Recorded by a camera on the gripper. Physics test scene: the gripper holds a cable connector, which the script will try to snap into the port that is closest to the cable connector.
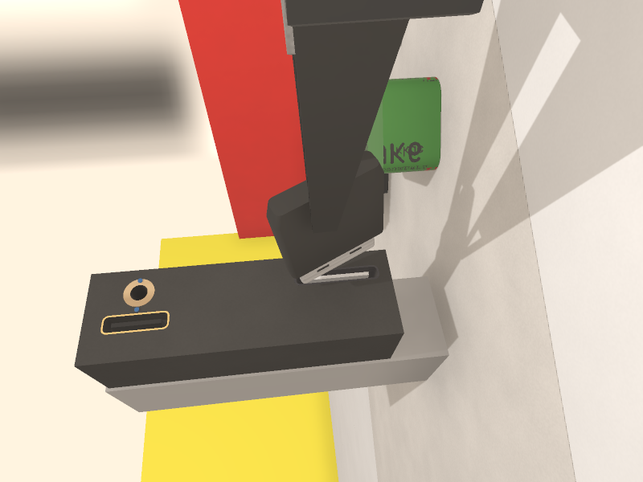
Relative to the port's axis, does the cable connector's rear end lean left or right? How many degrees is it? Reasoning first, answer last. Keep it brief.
Tip at (337, 260)
20 mm back along its center line: (333, 235)
If it were straight, that would be at (340, 234)
The difference has a component of 7.2 px left
At about 2.62 px/mm, that's 7.2 / 2.62 = 2.7 mm
Its rear end leans asin(2.7 / 20) = 8° that way, so its tip points right
Answer: left, 8 degrees

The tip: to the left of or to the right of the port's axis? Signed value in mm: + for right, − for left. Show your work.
Tip at (337, 260), port at (336, 275)
Gap along the axis ≈ 6.6 mm
Pushed straight in, it lands at (336, 268)
Its miss has a component of 1.2 px left
Scale that way ≈ 2.32 px/mm
Offset = 1.2 / 2.32 = 0.5 mm
Answer: -0.5

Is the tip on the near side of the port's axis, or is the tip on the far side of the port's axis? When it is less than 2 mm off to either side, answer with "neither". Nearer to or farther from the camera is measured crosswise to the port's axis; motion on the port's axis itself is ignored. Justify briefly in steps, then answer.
Tip at (337, 260), port at (336, 275)
Gap along the axis ≈ 6.6 mm
Pushed straight in, it lands at (336, 268)
Its miss has a component of 6.9 px to the far side
Scale that way ≈ 2.05 px/mm
Offset = 6.9 / 2.05 = 3.4 mm
Answer: far side

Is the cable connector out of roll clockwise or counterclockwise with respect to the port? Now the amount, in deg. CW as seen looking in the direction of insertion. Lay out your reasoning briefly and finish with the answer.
Across its tip, its midline runs from (301, 280) to (372, 241)
Matched to the port, that would run from (296, 266) to (378, 254)
So it's rolled about 22° counterclockwise
Answer: counterclockwise, 22 degrees

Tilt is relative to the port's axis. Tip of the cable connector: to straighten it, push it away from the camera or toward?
Toward

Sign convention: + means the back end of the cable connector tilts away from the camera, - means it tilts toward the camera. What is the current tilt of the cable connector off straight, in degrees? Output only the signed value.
-2

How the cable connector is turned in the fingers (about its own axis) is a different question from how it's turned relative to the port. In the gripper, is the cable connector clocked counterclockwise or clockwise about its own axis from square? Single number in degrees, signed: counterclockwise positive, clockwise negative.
22

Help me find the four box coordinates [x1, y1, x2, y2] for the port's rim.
[295, 267, 377, 283]

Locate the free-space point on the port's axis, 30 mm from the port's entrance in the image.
(341, 237)

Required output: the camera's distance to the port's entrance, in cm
18.7 cm
